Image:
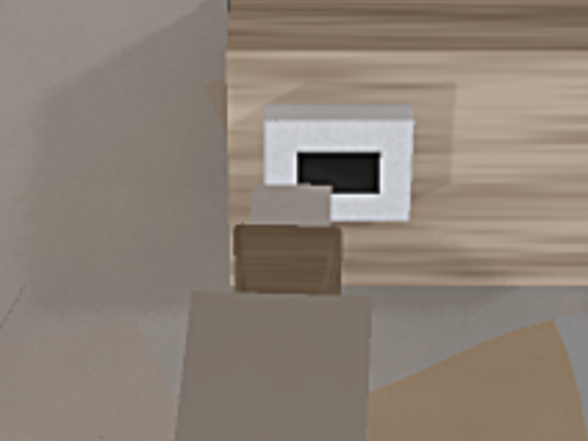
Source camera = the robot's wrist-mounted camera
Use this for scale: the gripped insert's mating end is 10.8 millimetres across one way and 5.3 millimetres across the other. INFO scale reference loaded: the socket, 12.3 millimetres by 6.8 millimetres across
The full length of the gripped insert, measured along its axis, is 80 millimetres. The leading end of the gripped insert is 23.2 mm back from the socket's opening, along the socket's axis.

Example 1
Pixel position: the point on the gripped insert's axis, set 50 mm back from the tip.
(273, 439)
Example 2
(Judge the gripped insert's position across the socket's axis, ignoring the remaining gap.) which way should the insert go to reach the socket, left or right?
right
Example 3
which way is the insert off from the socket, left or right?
left
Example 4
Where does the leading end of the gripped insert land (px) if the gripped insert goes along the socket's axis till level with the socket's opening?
(291, 131)
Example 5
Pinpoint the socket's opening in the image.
(338, 172)
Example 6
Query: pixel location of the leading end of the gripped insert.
(292, 199)
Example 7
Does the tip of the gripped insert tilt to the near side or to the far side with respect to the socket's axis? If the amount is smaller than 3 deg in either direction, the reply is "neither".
Near side
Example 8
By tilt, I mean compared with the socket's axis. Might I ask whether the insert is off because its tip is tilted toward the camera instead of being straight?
Yes
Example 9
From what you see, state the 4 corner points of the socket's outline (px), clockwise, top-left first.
(298, 152), (378, 152), (377, 192), (298, 192)
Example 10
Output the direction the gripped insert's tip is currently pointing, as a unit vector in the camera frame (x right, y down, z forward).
[0.05, -0.61, 0.79]
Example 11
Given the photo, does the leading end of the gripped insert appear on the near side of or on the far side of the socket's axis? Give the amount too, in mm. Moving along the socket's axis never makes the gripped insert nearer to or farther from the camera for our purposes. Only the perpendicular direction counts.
Near side, 7.4 mm
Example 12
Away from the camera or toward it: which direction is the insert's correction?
Away from the camera.
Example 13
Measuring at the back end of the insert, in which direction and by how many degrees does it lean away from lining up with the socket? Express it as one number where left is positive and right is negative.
+3°
